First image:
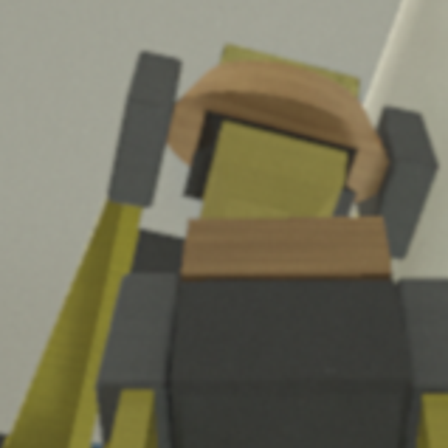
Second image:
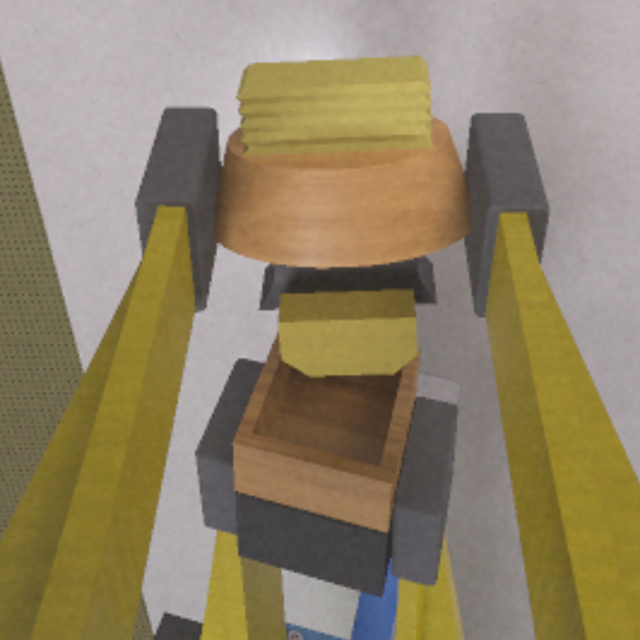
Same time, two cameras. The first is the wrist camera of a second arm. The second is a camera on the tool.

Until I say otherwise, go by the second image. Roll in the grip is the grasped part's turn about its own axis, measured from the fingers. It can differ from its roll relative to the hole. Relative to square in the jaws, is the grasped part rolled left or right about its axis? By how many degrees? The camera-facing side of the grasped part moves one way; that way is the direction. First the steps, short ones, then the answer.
Across its leading end, its midline runs from [311, 344] to [392, 342]
Square in the fingers, that would run from [311, 344] to [392, 341]
So it's rolled about 0°
Answer: 0°

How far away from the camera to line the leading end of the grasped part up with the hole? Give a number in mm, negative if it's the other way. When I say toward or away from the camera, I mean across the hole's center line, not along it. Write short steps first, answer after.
Leading end at [352, 343], hole at [332, 393]
Gap along the axis ≈ 17.3 mm
Pushed straight in, it lands at [349, 402]
Its miss has a component of 7.7 px toward the camera
Scale that way ≈ 4.17 px/mm
Offset = 7.7 / 4.17 = 1.8 mm
Answer: 1.8

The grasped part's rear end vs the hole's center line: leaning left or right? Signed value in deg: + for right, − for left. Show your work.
Leading end at [352, 343]
50 mm back along its center line: [337, 124]
If it were straight, that would be at [361, 139]
The difference has a component of 24.6 px left
At about 5.71 px/mm, that's 24.6 / 5.71 = 4.3 mm
Its rear end leans asin(4.3 / 50) = 5° that way, so its leading end points right
Answer: -5

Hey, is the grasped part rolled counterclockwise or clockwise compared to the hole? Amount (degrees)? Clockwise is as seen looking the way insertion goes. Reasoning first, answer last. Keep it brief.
Across its leading end, its midline runs from [311, 344] to [392, 342]
Matched to the hole, that would run from [313, 337] to [391, 349]
So it's rolled about 14° counterclockwise
Answer: Counterclockwise, 14°

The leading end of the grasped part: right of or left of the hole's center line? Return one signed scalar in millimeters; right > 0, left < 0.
3.6

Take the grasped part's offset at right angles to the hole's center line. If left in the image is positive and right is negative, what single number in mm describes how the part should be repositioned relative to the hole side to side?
+3.6 mm

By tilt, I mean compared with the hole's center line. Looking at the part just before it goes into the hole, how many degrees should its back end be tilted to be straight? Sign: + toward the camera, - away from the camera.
+5°

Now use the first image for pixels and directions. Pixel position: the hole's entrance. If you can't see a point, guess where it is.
[284, 294]

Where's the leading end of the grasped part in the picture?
[261, 240]

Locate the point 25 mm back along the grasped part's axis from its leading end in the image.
[274, 163]

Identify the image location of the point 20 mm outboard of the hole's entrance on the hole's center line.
[282, 227]

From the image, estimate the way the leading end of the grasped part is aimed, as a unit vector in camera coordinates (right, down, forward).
[-0.08, 0.56, -0.82]

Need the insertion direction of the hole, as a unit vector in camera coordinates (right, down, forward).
[0.03, 0.50, -0.86]

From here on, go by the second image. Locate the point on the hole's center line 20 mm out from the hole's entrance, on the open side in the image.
[334, 325]

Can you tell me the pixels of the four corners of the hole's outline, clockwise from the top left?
[291, 331], [405, 357], [380, 466], [251, 433]

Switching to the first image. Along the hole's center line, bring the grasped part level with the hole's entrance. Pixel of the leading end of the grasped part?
[261, 299]

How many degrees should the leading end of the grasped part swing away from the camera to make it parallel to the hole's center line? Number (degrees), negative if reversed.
-4
